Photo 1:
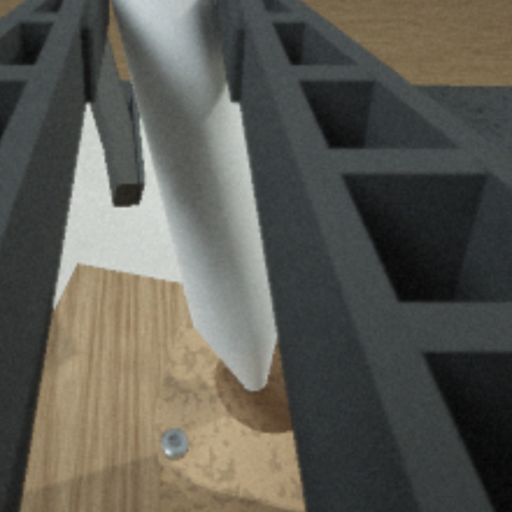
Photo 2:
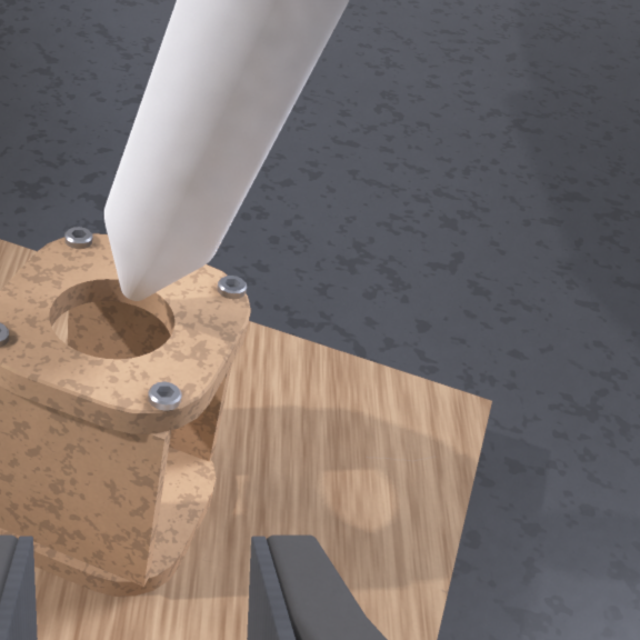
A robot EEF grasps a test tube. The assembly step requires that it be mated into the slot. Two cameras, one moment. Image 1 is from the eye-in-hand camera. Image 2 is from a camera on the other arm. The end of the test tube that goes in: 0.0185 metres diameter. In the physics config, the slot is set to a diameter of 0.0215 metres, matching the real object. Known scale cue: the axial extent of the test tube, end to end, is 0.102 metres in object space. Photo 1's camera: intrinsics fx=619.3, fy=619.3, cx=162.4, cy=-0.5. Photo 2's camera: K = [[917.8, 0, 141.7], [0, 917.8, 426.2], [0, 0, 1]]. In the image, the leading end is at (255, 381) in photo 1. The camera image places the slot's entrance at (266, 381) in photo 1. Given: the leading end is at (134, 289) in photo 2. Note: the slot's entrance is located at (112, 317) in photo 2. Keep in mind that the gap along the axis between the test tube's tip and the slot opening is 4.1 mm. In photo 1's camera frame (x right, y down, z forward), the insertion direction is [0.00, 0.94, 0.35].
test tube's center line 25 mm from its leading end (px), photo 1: (228, 270)
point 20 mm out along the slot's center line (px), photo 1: (272, 309)
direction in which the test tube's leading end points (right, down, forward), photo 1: [0.23, 0.96, 0.14]
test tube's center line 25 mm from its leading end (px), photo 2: (178, 187)
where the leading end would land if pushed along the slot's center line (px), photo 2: (132, 308)
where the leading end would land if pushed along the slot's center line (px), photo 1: (254, 396)
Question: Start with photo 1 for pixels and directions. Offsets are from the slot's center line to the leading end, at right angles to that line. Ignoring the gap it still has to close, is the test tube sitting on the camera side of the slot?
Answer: Yes
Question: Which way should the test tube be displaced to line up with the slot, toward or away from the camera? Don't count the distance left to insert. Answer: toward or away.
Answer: away
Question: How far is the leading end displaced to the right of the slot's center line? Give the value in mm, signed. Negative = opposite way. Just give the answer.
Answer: -2.2
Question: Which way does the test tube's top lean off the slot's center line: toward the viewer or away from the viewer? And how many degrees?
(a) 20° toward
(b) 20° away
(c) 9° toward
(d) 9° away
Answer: d
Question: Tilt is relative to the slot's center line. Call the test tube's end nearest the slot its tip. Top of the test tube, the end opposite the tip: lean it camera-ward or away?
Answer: Camera-ward
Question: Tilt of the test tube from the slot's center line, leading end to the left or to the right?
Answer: right
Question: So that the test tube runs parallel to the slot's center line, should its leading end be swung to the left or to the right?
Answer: left
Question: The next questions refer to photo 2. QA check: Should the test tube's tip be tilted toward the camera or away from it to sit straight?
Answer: The tip should be tilted 14° toward the camera.
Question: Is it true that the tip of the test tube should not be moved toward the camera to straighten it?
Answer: No
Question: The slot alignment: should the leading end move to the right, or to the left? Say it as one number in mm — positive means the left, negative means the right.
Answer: 3.3
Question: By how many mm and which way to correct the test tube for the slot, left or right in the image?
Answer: 3.3 mm left
